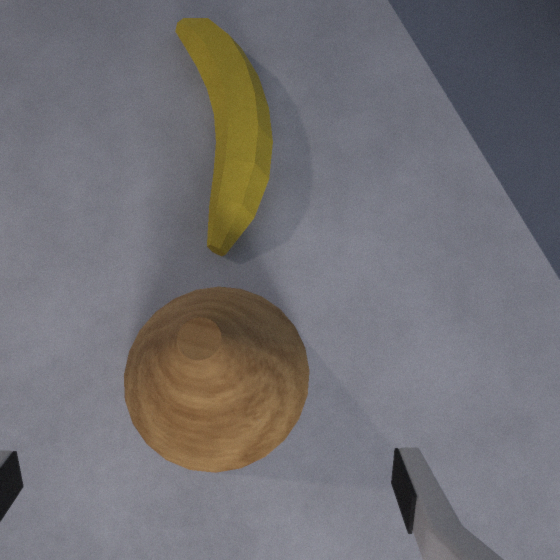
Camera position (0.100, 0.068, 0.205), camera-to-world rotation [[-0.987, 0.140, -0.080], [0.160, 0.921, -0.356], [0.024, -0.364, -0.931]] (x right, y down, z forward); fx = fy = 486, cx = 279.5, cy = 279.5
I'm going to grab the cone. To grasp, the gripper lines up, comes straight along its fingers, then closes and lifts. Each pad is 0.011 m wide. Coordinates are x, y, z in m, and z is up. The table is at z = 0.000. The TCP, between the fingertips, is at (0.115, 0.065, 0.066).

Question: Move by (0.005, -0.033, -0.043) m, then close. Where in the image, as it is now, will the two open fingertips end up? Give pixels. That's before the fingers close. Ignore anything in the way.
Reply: (64, 377) and (329, 376)

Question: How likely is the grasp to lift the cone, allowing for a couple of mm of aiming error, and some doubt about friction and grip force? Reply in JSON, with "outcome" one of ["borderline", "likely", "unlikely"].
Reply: {"outcome": "borderline"}

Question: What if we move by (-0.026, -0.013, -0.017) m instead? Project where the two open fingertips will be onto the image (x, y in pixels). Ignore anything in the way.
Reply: (133, 411) and (449, 409)

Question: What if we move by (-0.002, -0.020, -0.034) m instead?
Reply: (75, 407) and (361, 405)
